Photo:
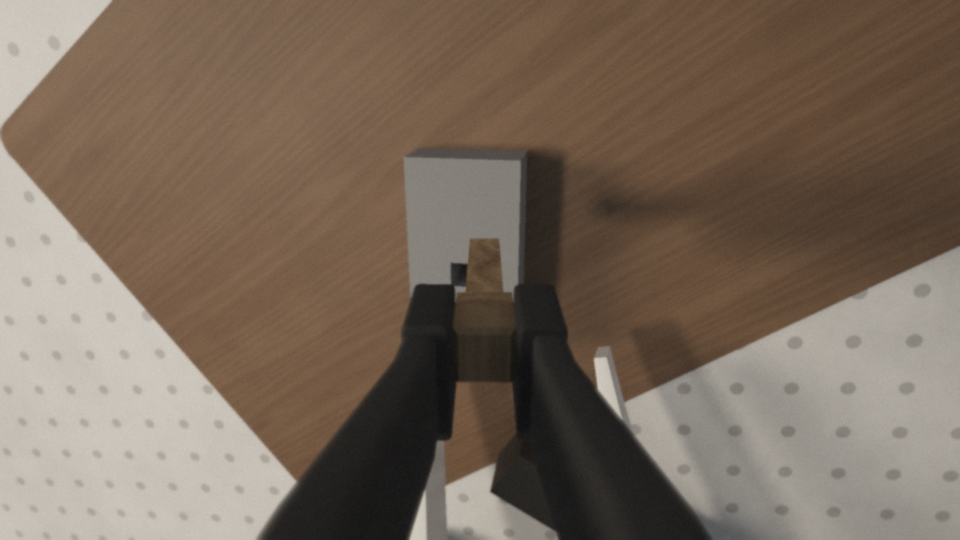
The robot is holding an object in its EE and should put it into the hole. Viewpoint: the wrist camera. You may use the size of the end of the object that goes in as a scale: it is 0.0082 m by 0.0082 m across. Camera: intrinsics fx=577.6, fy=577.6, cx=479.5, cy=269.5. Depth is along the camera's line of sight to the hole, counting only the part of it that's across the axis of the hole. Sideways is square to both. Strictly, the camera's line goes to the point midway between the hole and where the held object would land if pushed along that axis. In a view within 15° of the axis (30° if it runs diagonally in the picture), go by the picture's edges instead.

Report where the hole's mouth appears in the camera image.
(462, 275)
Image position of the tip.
(484, 252)
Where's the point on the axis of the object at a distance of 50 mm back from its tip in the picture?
(484, 333)
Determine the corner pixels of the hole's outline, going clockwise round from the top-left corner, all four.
(450, 262), (475, 264), (475, 287), (450, 286)
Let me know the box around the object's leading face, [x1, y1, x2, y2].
[469, 238, 499, 266]
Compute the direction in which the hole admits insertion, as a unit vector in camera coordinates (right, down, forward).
[0.18, -0.35, 0.92]
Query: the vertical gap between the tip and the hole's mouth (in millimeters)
30 mm
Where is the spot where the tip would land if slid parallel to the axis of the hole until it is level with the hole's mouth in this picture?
(500, 222)
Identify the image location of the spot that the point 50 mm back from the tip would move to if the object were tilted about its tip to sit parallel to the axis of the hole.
(441, 333)
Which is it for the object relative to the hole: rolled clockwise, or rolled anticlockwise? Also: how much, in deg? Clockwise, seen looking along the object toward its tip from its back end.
0 deg
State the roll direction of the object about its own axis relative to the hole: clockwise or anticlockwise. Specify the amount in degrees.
0 deg
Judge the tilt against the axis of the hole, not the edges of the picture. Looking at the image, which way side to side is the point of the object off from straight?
Left
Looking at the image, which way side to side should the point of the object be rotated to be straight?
Right
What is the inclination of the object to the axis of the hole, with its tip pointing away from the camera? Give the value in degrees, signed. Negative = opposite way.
5
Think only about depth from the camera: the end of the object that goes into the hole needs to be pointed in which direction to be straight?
Toward the camera
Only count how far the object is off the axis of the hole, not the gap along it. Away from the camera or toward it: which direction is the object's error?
Toward the camera.
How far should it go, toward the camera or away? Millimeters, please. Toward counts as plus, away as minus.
-23 mm
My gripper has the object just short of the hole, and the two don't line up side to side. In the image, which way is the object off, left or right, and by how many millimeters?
Right, 2 mm
